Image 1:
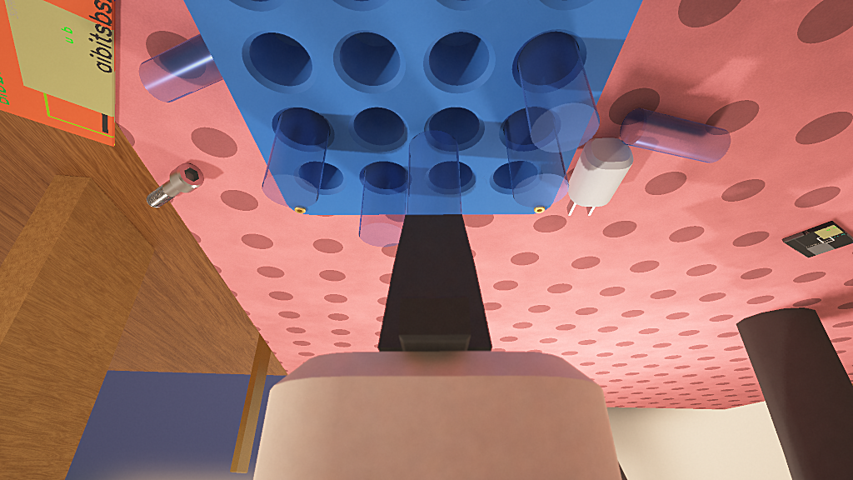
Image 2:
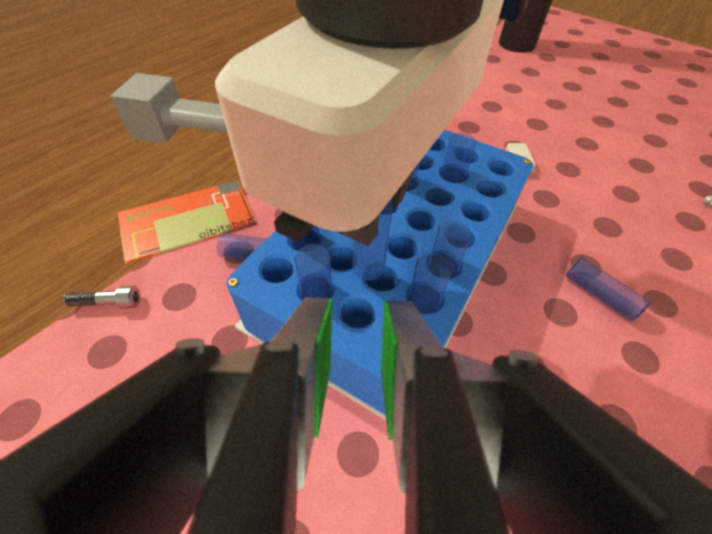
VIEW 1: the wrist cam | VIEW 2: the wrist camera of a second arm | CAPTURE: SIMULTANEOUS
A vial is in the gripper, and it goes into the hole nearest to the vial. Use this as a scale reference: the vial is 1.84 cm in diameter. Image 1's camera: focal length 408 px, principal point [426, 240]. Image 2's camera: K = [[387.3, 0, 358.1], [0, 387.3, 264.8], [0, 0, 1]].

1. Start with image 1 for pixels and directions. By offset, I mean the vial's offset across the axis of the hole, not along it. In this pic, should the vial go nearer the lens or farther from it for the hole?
Nearer
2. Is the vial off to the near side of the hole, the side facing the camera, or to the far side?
far
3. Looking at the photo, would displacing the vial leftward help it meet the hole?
No
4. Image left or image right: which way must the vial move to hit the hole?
Image right
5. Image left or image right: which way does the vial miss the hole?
Image left
